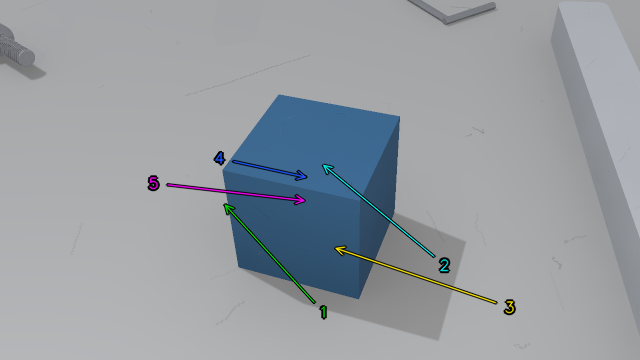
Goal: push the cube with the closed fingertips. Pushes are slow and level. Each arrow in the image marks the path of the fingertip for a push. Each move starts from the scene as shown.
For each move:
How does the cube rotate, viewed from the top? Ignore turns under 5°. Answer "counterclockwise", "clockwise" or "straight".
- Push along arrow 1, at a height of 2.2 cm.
clockwise
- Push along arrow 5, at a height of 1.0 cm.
clockwise
